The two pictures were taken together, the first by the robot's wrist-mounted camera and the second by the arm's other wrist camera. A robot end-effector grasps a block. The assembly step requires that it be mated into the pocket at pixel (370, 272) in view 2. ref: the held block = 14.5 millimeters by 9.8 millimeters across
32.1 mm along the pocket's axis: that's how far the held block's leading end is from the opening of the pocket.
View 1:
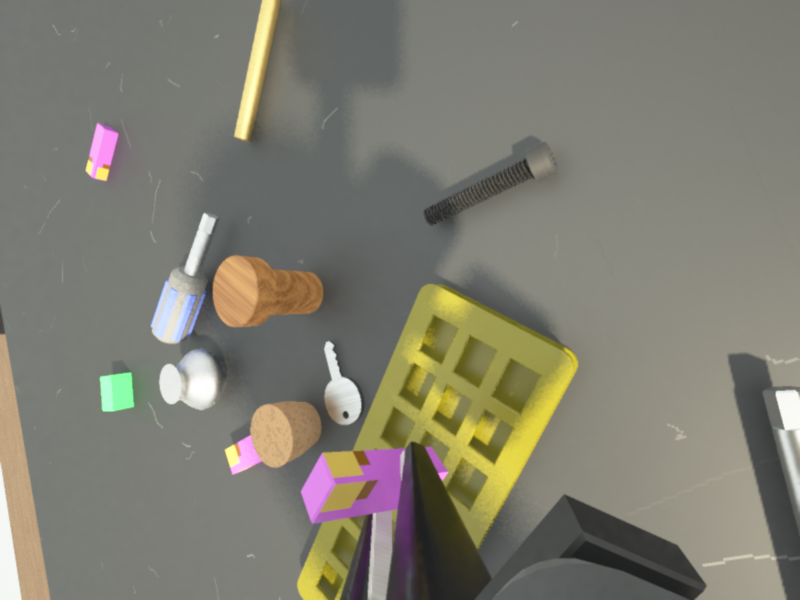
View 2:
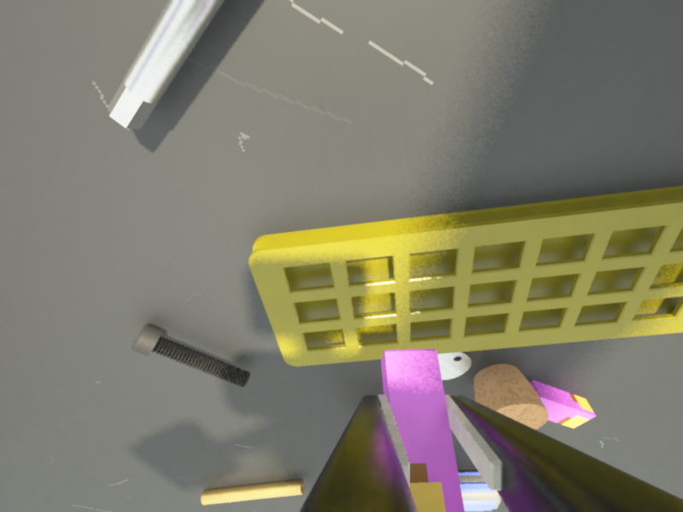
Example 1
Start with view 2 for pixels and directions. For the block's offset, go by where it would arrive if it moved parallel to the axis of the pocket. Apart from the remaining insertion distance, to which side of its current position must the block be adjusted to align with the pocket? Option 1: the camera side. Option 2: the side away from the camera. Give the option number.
1

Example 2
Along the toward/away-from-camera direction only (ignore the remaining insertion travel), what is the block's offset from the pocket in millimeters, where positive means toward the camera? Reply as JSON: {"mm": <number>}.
{"mm": -5.7}

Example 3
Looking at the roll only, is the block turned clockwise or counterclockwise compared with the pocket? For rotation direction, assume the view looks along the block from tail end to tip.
clockwise

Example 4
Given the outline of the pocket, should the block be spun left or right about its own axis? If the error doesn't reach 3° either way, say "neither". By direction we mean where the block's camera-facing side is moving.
left

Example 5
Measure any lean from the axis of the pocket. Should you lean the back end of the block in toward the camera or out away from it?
toward

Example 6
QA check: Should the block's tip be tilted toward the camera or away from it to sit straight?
The tip should be tilted 21° away from the camera.

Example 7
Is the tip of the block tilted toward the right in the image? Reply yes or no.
yes

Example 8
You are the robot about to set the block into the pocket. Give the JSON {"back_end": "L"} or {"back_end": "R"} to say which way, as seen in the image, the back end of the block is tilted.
{"back_end": "L"}

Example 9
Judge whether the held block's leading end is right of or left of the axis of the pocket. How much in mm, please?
right, 7.4 mm

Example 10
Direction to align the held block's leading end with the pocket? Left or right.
left
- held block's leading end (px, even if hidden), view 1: (429, 475)
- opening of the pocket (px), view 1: (489, 436)
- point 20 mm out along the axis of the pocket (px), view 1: (468, 453)
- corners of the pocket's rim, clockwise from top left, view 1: (484, 409), (512, 427), (493, 464), (467, 445)
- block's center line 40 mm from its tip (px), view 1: (319, 487)
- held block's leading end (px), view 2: (407, 354)
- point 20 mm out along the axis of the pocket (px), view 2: (375, 313)
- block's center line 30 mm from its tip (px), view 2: (423, 475)
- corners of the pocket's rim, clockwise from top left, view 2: (345, 261), (393, 256), (394, 281), (349, 286)
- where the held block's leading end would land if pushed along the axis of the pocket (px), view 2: (393, 280)
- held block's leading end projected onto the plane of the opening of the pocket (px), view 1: (468, 445)
